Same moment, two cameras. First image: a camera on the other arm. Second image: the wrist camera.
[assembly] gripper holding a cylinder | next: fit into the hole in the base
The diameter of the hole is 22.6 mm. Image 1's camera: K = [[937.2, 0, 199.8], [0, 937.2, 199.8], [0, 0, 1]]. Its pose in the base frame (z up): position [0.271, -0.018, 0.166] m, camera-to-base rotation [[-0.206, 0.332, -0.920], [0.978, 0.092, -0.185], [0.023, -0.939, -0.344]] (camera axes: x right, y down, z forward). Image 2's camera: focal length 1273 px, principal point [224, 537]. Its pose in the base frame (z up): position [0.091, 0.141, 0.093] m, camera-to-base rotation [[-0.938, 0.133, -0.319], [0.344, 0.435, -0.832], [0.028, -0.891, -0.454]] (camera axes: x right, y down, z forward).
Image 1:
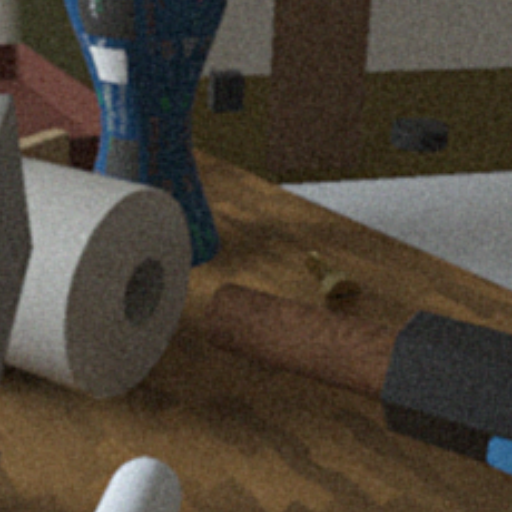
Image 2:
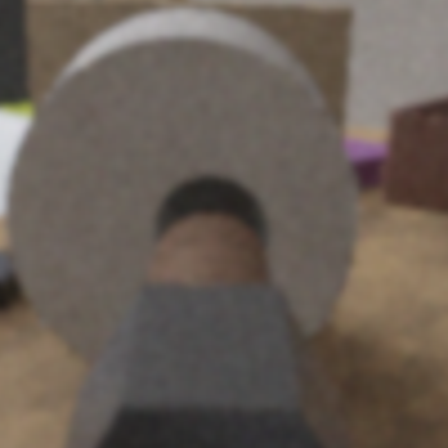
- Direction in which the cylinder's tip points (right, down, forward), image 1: [-0.85, -0.20, 0.49]
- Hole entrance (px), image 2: [210, 234]
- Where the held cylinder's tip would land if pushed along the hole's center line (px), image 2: [211, 234]
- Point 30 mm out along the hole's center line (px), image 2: [209, 277]
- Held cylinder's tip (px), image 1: [220, 314]
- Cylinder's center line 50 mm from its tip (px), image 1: [374, 360]

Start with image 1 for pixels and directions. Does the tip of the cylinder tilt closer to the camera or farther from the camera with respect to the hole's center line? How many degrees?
0°
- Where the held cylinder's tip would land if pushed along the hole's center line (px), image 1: [144, 291]
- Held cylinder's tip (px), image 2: [210, 274]
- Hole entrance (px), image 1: [144, 292]
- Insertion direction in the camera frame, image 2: [0.00, -0.45, 0.89]
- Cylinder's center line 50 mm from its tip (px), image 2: [209, 372]
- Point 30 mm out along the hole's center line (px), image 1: [224, 316]

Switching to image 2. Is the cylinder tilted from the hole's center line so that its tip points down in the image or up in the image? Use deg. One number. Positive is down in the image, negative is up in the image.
0
